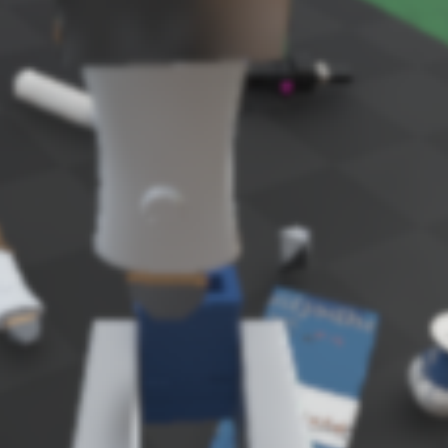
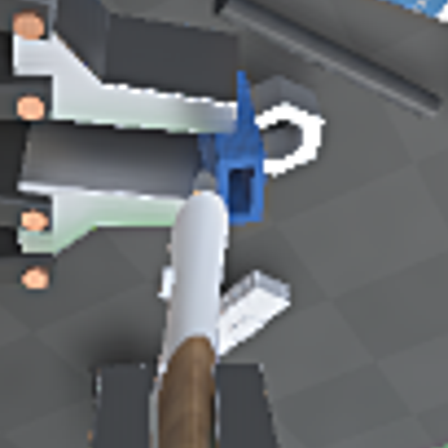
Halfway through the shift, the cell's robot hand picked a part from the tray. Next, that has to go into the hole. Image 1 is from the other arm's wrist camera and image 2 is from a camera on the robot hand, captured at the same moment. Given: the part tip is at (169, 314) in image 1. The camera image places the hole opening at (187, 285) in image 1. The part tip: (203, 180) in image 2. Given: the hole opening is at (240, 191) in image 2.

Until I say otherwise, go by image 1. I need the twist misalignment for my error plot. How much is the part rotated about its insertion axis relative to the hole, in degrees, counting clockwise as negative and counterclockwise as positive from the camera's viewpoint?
-9°
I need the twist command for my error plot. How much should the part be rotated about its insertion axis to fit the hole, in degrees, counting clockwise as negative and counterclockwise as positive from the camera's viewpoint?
9°
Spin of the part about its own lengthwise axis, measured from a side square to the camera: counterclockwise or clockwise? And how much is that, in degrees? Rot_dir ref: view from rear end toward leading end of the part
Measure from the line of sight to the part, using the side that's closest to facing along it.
5 degrees clockwise
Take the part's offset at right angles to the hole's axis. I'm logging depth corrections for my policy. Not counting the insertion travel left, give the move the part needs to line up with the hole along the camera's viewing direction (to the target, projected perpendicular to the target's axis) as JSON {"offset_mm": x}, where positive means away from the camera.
{"offset_mm": 6.8}
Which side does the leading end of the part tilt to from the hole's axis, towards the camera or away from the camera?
away
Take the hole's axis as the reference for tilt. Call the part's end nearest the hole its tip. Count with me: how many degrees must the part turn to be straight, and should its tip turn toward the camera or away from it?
11 degrees, toward the camera.
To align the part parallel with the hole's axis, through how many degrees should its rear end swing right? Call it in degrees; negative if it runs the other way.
1
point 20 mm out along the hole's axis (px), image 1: (189, 164)
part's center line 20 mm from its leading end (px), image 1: (166, 210)
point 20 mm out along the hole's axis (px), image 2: (259, 276)
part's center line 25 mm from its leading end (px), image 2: (194, 287)
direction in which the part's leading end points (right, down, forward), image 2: [0.08, -0.73, 0.68]
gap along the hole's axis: 0.2 mm
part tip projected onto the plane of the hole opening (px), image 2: (203, 179)
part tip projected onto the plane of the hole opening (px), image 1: (169, 316)
